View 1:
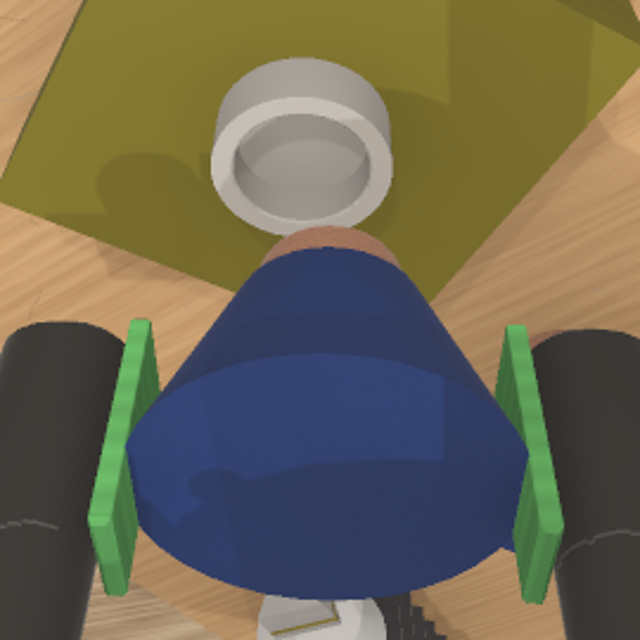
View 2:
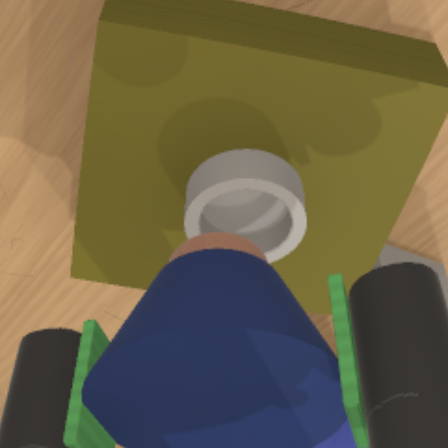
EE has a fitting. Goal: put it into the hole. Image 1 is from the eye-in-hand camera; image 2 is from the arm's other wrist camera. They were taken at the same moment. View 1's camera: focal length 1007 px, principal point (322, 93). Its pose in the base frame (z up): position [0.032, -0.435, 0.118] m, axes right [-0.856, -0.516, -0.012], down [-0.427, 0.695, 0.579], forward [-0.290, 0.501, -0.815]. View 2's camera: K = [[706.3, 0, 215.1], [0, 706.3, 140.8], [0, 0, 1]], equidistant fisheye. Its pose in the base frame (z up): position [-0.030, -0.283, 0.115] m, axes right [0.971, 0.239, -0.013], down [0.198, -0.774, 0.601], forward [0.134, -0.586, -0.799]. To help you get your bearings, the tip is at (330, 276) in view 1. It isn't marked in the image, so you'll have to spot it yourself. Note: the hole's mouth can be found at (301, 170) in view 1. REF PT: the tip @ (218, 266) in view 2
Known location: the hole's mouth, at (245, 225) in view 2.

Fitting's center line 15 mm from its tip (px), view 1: (328, 385)
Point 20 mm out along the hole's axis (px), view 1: (295, 294)
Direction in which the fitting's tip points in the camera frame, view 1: [0.02, -0.57, 0.82]
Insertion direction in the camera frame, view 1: [0.01, -0.58, 0.82]
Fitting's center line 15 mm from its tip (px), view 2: (218, 340)
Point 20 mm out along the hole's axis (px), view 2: (247, 312)
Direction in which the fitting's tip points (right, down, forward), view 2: [0.00, -0.60, 0.80]
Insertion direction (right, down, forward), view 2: [0.01, -0.60, 0.80]
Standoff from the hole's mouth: 13.0 mm
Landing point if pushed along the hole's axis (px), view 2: (218, 211)
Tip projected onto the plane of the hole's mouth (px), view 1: (331, 199)
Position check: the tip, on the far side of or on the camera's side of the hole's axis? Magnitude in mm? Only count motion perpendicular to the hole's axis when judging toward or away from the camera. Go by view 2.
3.4 mm to the camera's side
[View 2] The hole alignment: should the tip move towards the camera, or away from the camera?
Away
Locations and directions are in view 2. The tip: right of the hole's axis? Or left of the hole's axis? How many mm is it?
4.7 mm left
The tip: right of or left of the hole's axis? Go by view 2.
Left
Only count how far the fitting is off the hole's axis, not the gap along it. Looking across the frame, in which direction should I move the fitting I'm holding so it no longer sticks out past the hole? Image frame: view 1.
To the left.
